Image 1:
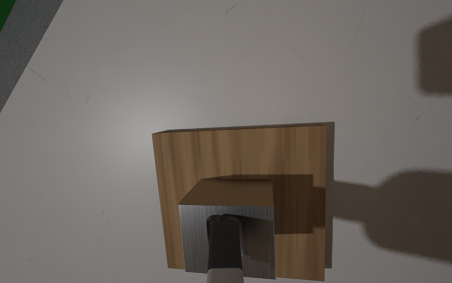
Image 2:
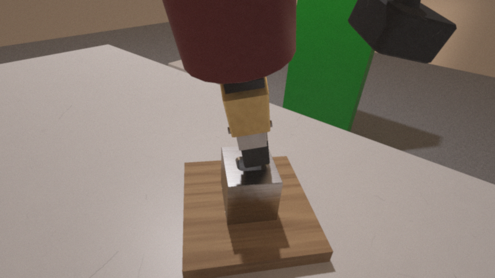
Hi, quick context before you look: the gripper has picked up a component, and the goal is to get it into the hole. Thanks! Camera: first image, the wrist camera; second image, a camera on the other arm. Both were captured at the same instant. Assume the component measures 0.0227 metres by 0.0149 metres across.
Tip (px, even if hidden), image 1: (224, 236)
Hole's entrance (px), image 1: (224, 238)
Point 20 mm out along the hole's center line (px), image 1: (216, 262)
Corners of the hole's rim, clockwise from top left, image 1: (209, 217), (237, 218), (240, 258), (212, 256)
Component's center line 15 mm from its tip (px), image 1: (224, 259)
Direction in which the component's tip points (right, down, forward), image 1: [-0.02, -0.36, 0.93]
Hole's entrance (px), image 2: (252, 162)
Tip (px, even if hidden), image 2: (256, 160)
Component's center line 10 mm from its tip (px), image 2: (255, 152)
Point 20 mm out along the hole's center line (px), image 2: (253, 144)
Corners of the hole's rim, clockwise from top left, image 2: (237, 158), (263, 156), (267, 167), (239, 169)
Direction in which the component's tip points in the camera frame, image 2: [0.11, 0.69, 0.71]
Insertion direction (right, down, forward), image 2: [-0.05, 0.84, 0.55]
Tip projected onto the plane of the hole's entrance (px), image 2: (256, 163)
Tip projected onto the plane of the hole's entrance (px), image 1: (225, 232)
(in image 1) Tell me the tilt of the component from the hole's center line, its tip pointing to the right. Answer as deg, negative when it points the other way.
-14
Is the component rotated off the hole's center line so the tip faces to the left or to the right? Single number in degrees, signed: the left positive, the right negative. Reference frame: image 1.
+14
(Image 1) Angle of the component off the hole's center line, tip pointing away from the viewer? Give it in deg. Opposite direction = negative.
-8
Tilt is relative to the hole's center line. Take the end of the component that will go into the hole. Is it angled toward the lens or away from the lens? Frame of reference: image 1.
Toward the lens
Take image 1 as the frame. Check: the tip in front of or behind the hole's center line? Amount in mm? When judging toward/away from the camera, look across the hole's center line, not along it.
3.5 mm in front
